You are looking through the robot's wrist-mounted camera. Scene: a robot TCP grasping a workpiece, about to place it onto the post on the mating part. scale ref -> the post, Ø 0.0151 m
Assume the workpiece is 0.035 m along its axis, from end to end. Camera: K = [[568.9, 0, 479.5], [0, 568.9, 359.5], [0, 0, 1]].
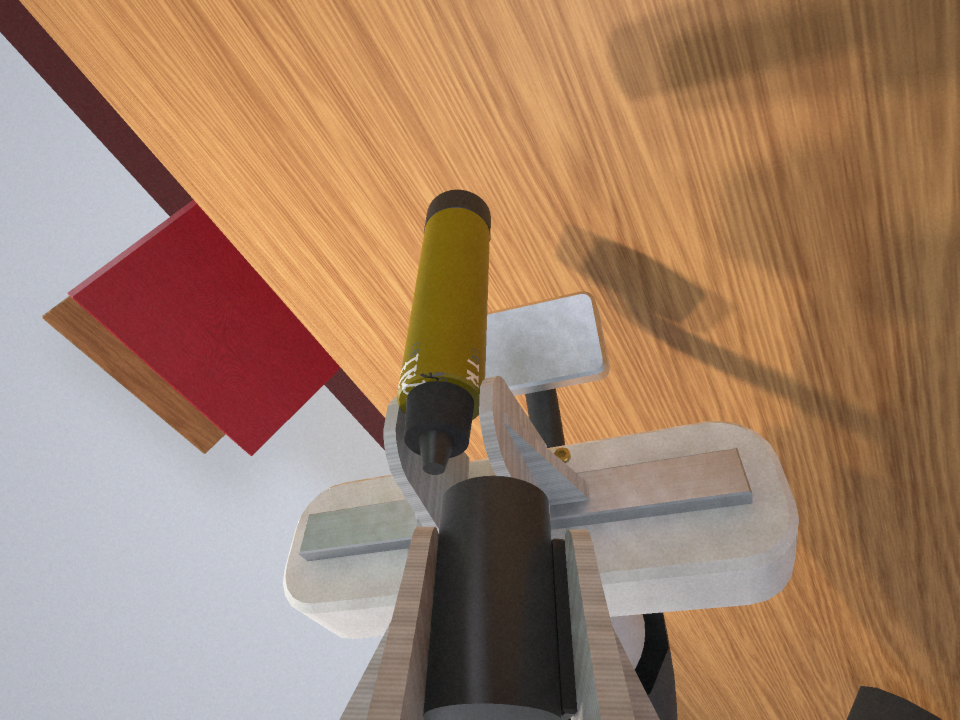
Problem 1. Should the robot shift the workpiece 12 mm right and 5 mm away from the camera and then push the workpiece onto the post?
Not yet. That move goes the wrong way. Shift the workpiece 12 mm left and 5 mm away from the camera. Then guide it straight on.
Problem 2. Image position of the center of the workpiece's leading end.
[495, 503]
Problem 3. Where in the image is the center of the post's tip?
[433, 468]
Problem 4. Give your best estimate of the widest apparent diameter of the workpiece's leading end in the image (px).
107 px
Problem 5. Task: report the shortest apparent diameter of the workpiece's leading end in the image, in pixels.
53 px
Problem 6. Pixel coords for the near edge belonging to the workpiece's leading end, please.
[499, 474]
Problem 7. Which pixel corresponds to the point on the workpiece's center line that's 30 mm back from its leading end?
[492, 684]
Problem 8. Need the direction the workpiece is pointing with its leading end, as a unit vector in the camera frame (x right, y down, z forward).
[0.03, -0.73, 0.68]
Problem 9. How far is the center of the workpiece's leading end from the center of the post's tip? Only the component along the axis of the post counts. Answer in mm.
9 mm
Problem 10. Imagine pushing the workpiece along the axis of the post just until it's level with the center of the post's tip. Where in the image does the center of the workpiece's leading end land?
[495, 459]
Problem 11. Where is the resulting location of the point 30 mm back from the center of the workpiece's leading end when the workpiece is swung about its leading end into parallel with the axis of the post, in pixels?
[492, 684]
